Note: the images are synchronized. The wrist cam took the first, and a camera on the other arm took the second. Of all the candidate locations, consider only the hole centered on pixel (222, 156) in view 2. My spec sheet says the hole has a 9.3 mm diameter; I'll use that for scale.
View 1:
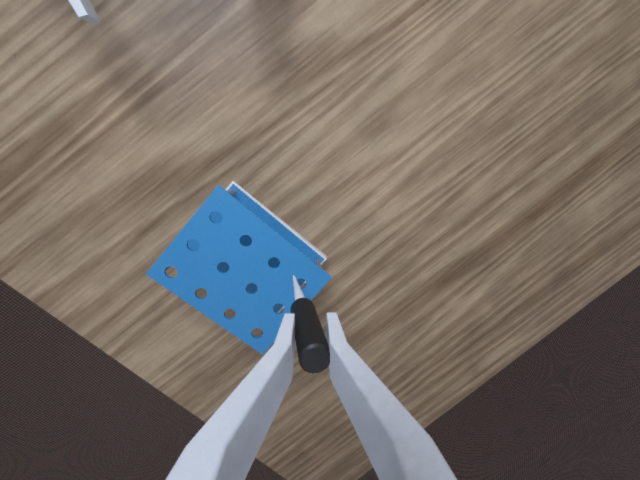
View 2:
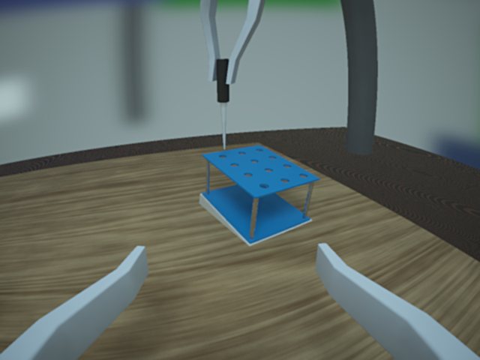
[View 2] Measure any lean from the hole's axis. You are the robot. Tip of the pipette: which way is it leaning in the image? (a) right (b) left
a

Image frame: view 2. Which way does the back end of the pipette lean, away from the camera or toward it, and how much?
Away from the camera, 1.6 degrees.

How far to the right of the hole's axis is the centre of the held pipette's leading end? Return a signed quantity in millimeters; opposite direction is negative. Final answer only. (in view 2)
+1.5

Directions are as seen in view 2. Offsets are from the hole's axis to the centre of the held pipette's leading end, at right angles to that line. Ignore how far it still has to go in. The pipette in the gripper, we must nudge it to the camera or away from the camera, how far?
Away from the camera, 12.7 mm.

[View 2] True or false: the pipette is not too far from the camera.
True
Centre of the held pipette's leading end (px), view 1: [293, 276]
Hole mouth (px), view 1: [300, 283]
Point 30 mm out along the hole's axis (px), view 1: [302, 298]
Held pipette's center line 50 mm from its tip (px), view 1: [301, 304]
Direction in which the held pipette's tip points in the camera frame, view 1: [-0.18, -0.21, 0.96]
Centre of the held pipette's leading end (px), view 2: [224, 148]
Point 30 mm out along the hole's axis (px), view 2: [223, 132]
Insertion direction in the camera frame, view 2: [-0.07, 0.89, 0.46]
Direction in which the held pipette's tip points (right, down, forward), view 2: [0.00, 0.90, 0.43]
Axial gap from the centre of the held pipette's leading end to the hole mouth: 14.6 mm
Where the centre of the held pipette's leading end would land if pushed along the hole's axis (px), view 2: [223, 160]
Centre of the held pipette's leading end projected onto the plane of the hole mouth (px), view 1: [293, 270]

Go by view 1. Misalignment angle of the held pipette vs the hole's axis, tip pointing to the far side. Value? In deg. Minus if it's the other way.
-0.5

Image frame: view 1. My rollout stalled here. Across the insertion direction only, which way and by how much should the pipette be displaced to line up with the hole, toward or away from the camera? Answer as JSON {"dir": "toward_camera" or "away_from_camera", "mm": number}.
{"dir": "away_from_camera", "mm": 11.9}

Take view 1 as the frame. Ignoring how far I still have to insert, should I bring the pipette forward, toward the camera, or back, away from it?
I should bring it back.
